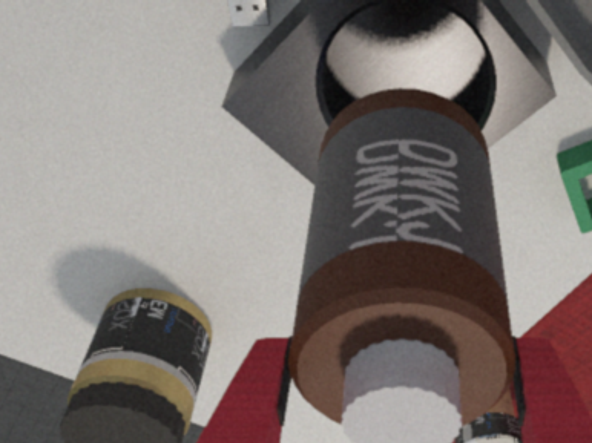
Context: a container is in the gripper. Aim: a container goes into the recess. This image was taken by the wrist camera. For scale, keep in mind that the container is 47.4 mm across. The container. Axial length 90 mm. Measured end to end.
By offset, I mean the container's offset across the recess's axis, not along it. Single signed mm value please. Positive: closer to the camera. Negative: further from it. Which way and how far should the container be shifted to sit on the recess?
1.3
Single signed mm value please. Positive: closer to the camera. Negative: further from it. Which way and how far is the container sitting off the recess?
-1.3
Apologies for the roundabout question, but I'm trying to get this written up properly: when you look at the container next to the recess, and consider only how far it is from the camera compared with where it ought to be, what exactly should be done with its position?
Move it closer to the camera
